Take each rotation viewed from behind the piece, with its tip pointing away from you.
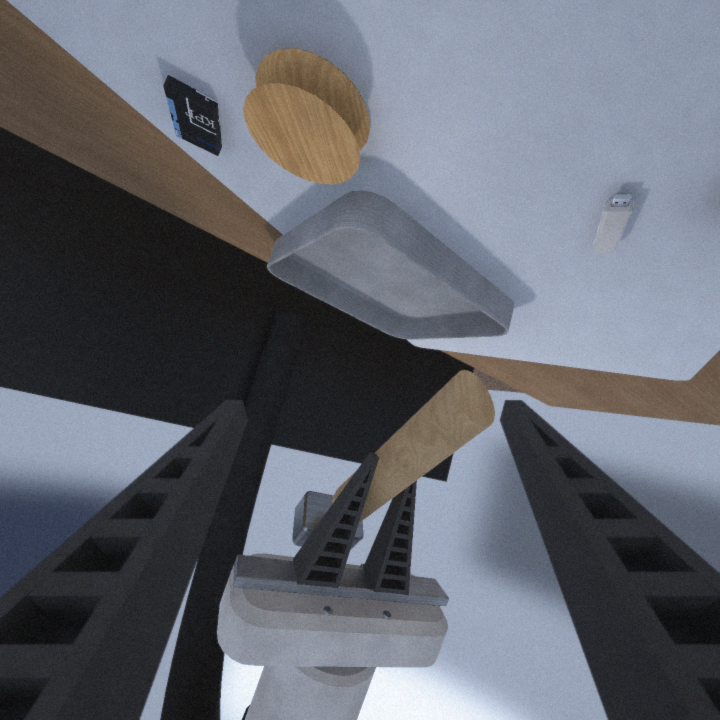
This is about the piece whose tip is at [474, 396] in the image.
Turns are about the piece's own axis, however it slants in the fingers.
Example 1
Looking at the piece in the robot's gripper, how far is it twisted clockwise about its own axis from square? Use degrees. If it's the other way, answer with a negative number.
-6
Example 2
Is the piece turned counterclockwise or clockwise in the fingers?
Counterclockwise
